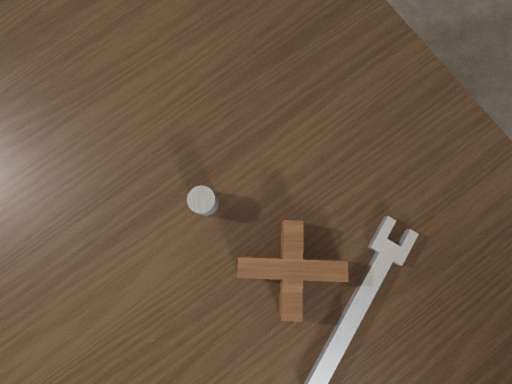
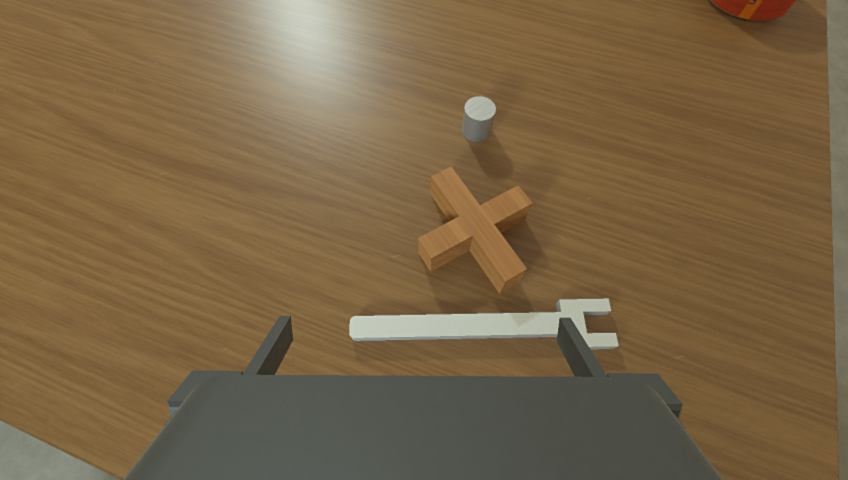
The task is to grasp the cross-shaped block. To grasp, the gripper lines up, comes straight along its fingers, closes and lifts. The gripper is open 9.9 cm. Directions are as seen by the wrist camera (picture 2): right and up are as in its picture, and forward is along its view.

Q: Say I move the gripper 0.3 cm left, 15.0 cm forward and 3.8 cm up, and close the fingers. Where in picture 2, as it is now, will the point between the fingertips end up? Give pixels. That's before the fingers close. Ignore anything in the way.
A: (419, 232)

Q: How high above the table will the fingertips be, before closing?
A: 1.5 cm

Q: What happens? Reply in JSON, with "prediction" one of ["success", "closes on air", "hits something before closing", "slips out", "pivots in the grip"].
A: {"prediction": "hits something before closing"}

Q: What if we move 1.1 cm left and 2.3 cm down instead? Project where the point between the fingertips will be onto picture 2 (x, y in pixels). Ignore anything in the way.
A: (394, 388)
